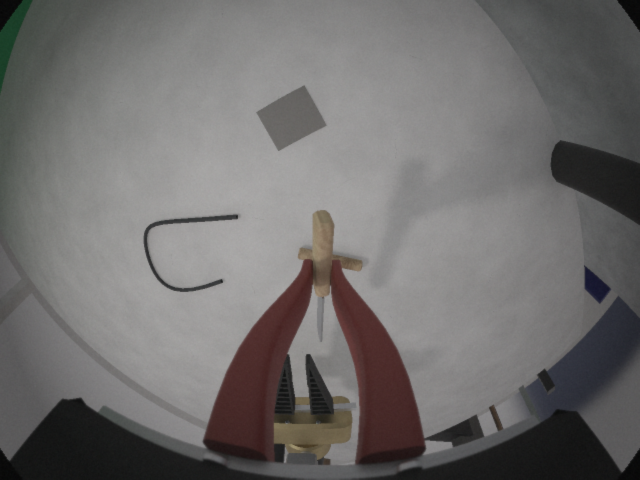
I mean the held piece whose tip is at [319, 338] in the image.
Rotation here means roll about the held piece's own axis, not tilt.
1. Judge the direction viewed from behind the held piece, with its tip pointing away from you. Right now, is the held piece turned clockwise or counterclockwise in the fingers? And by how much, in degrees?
11.6 deg counterclockwise
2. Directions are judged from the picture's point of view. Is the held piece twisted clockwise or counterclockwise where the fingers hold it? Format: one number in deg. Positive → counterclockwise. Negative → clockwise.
11.6
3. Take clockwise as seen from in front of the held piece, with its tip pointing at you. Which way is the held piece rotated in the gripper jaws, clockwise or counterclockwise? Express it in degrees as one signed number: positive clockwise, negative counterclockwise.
11.6
